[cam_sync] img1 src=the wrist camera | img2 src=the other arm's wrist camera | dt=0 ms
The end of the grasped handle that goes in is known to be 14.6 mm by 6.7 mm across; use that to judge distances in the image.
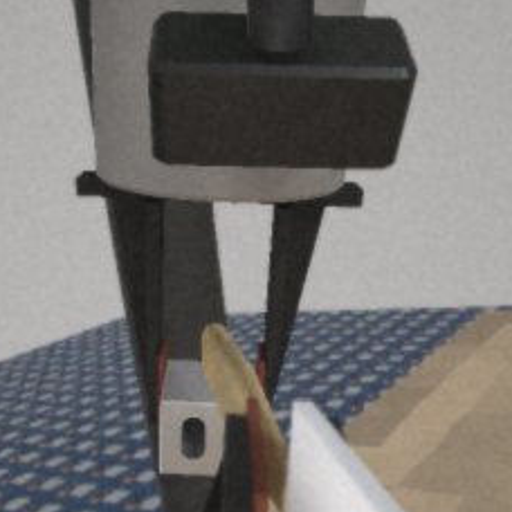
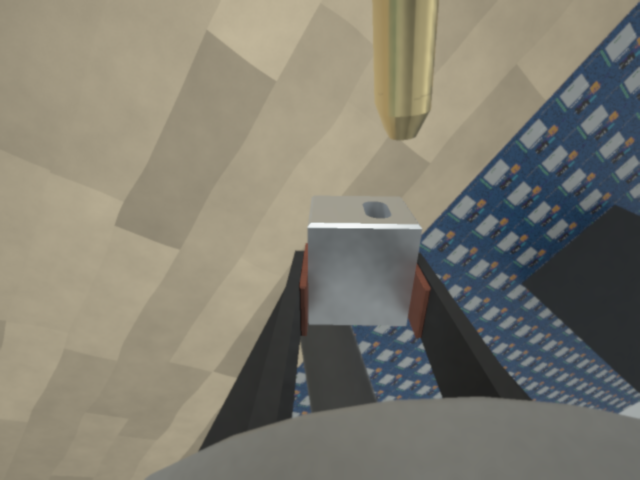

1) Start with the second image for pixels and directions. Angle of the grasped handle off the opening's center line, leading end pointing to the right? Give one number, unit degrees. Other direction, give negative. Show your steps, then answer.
Leading end at (399, 132)
10 mm back along its center line: (401, 58)
If it were straight, that would be at (408, 58)
The difference has a component of 7.0 px to the left
At about 7.26 px/mm, that's 7.0 / 7.26 = 1.0 mm
Its back end leans asin(1.0 / 10) = 6° that way, so its leading end points to the right
Answer: 6
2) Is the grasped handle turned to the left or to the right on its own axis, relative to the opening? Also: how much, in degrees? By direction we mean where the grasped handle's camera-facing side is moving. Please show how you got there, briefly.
Across its leading end, its midline runs from (386, 133) to (412, 130)
Matched to the opening, that would run from (386, 133) to (412, 130)
So it's rolled about 0°
Answer: 0°
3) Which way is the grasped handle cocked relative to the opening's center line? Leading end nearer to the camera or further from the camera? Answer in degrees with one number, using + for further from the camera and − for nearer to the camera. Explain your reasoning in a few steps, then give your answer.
If it were straight, the grasped handle would be seen about 84° from end-on
It's seen about 74° from end-on
Its back end leans 84 - 74 = 10° nearer to the camera, so its leading end points further from the camera
Answer: 10
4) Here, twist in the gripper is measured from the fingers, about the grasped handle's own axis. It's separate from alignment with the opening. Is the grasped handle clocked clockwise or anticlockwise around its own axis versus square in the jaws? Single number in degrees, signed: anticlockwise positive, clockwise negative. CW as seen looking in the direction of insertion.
1
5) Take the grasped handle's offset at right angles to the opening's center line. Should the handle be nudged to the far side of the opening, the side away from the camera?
Yes
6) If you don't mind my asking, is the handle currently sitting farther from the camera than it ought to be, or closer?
closer
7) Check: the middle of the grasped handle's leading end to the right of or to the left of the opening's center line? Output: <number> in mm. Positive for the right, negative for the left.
3.2
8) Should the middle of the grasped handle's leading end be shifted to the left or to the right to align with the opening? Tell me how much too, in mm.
left, 3.2 mm
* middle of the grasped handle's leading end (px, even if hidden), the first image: (212, 346)
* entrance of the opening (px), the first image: (193, 438)
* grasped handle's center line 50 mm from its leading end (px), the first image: (241, 401)
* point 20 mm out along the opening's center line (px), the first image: (190, 469)
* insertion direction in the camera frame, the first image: [0.02, -0.41, 0.91]
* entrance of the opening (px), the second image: (376, 209)
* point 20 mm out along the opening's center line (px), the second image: (382, 145)
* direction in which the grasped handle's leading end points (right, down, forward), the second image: [0.12, 0.82, 0.56]
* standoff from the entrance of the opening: 29.1 mm
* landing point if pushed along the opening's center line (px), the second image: (382, 286)
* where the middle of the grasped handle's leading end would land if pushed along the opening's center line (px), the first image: (214, 313)
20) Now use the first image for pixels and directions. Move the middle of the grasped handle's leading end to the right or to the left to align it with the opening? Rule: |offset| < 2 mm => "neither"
left
